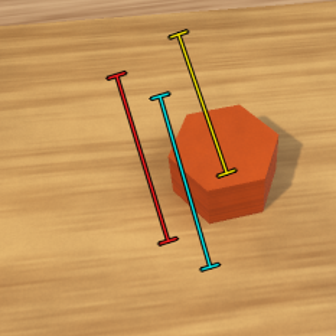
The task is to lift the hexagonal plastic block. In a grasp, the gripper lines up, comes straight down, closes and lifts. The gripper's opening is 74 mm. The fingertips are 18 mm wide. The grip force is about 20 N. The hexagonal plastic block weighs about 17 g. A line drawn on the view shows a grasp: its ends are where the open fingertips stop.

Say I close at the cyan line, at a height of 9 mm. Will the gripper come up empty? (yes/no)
no
